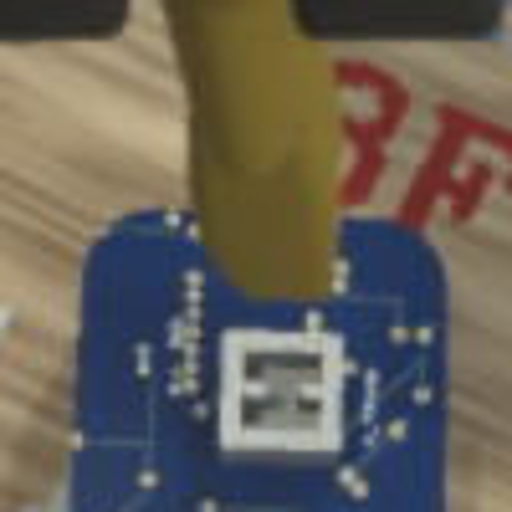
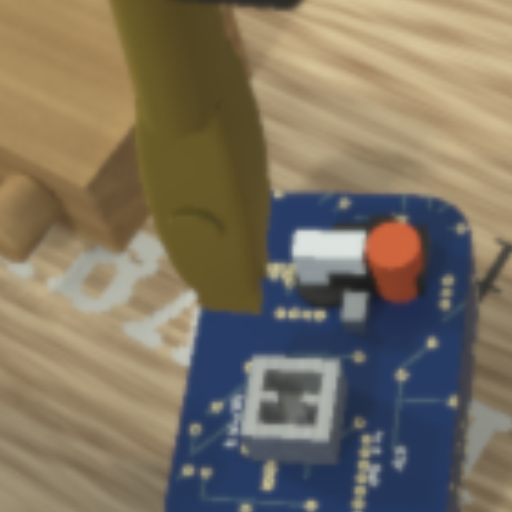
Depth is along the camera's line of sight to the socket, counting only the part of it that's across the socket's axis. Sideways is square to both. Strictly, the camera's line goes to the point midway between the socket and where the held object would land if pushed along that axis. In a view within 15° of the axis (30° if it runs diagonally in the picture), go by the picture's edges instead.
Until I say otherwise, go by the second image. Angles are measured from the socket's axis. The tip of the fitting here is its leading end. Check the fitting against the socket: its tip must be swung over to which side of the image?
Right

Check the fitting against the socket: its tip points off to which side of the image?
Left

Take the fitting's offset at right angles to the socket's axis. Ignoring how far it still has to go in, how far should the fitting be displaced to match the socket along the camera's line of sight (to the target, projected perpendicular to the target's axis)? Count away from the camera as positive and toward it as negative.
+2.1 mm

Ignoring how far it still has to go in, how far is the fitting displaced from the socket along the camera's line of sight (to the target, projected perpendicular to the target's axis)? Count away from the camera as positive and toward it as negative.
-2.1 mm

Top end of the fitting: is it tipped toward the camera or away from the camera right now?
toward

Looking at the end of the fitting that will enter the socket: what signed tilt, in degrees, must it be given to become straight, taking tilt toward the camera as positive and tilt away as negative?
3°

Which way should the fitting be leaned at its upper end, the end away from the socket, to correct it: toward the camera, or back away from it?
Back away from it

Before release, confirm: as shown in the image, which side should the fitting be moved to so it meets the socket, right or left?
Right

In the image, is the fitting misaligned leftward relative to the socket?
Yes
